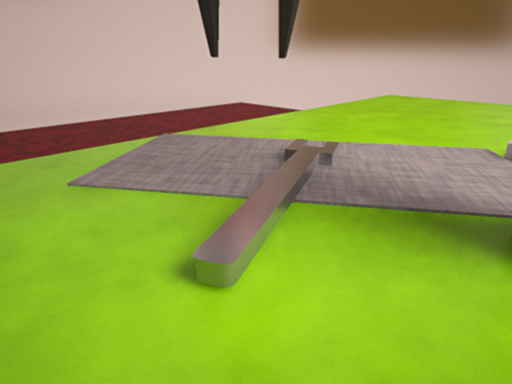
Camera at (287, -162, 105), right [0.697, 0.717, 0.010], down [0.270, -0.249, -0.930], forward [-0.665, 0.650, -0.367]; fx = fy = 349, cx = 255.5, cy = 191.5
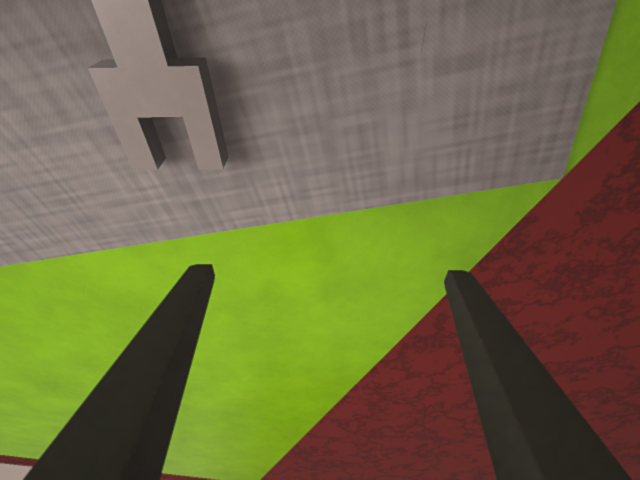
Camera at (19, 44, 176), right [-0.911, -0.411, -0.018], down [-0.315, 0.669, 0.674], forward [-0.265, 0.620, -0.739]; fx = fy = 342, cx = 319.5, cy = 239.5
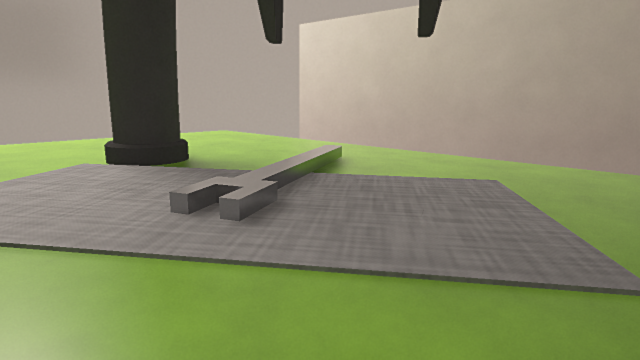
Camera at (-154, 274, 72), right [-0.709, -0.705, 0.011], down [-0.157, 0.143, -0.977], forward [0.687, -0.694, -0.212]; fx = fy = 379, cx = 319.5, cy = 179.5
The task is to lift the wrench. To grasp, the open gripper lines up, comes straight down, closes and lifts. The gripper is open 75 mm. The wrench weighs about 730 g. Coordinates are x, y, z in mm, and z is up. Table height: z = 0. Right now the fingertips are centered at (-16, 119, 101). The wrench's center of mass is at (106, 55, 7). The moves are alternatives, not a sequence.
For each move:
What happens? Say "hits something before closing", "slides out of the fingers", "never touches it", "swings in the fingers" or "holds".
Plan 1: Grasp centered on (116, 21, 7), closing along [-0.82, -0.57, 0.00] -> swings in the fingers
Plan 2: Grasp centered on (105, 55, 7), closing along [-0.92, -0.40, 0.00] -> holds
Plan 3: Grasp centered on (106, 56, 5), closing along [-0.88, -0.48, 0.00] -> holds
